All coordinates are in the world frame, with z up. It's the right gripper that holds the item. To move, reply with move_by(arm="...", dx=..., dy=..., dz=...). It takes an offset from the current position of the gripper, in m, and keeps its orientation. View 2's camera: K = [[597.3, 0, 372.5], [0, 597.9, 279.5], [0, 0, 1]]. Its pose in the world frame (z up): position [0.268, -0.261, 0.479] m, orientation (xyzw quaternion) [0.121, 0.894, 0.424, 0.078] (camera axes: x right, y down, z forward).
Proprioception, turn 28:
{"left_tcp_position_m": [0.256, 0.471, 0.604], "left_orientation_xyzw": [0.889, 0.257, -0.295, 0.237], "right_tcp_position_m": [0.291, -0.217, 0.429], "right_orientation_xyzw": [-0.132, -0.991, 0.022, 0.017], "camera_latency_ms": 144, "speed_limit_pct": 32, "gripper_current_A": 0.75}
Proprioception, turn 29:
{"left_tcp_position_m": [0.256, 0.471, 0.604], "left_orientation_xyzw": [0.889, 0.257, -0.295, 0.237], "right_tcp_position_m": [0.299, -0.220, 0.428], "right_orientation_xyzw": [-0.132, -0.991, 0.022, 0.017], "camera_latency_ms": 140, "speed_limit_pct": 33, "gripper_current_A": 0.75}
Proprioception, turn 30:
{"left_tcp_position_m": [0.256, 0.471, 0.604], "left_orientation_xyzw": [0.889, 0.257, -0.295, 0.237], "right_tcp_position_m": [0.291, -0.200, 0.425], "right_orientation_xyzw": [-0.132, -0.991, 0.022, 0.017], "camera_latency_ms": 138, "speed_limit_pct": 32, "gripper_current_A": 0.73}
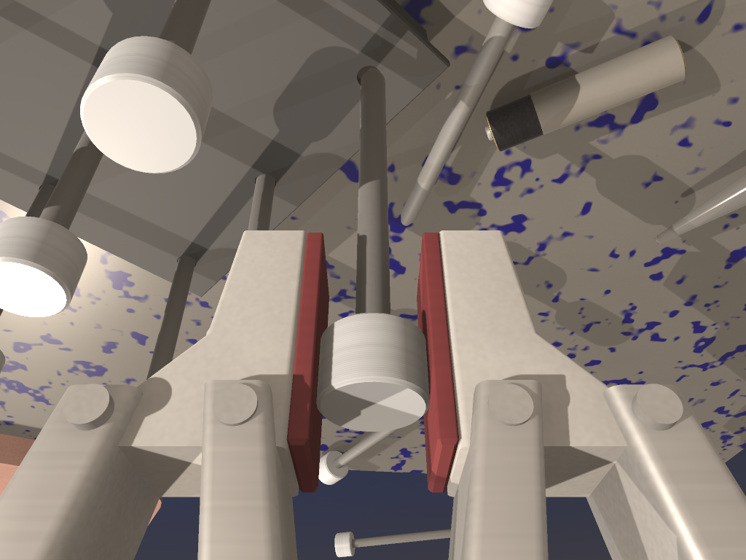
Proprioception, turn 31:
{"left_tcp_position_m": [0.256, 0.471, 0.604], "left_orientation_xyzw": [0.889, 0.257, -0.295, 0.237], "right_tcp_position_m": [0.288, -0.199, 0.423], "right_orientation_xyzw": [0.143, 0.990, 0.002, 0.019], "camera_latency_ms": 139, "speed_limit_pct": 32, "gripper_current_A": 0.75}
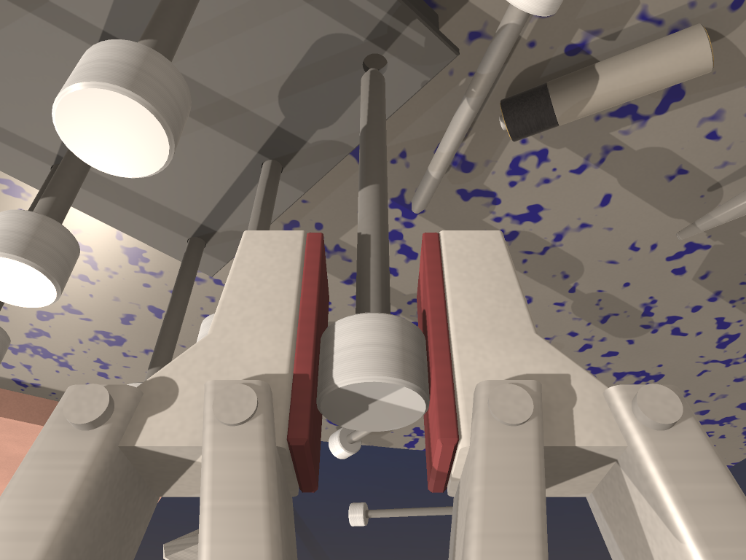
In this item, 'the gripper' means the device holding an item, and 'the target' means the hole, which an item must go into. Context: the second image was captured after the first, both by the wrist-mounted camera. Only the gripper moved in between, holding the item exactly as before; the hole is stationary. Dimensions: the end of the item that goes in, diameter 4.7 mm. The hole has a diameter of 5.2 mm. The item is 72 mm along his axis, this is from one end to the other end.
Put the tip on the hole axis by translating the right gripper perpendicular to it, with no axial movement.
move_by(arm="right", dx=0.001, dy=0.003, dz=0.000)
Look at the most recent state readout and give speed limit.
32%
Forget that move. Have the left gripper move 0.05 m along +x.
move_by(arm="left", dx=0.050, dy=0.000, dz=0.000)
